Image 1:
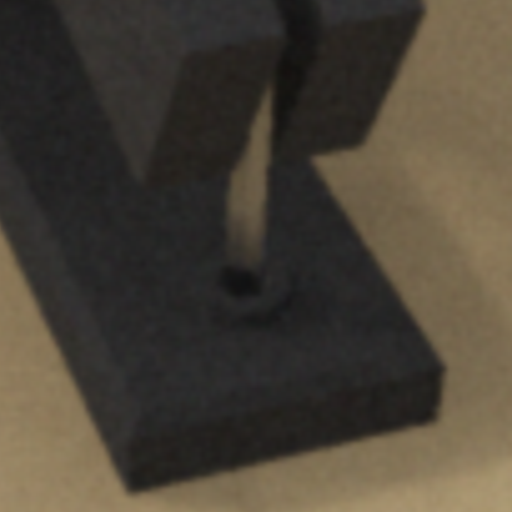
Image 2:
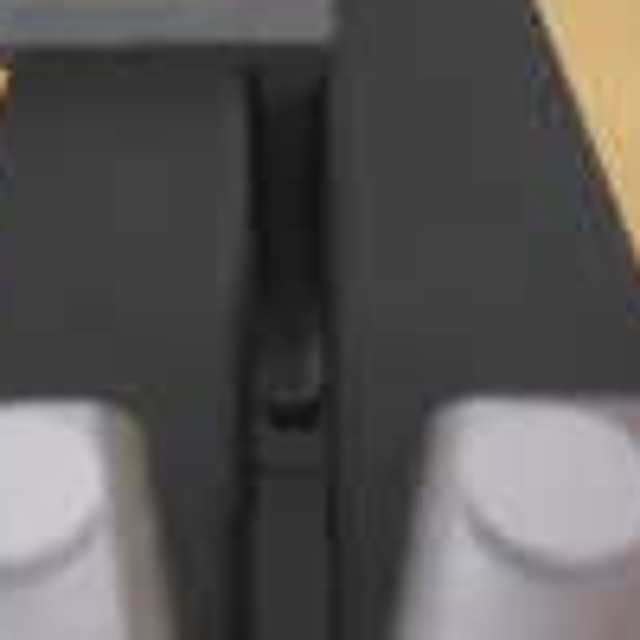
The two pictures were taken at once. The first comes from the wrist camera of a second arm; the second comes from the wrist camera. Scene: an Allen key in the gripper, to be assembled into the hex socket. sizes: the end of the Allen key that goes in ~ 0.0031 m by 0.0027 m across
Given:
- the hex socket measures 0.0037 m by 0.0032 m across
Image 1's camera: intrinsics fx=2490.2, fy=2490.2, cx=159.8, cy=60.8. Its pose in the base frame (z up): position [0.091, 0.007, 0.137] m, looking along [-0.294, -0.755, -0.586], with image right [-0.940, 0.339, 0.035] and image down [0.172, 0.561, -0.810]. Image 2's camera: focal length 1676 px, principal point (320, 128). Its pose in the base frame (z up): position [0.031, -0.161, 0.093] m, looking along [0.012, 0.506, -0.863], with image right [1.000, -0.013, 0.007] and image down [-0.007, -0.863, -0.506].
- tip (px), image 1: (244, 257)
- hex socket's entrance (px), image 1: (242, 280)
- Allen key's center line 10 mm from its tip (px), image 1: (251, 155)
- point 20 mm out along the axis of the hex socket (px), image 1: (257, 75)
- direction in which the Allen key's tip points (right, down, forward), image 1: [-0.03, 0.81, 0.58]
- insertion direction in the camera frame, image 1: [-0.04, 0.81, 0.59]
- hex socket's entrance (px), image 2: (292, 397)
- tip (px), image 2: (292, 381)
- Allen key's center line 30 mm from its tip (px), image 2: (286, 72)
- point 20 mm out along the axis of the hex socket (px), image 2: (289, 224)
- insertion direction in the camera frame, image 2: [-0.01, 0.51, 0.86]
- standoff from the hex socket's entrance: 2.4 mm
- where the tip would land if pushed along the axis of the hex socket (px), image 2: (292, 398)
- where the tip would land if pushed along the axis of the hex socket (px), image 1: (242, 280)
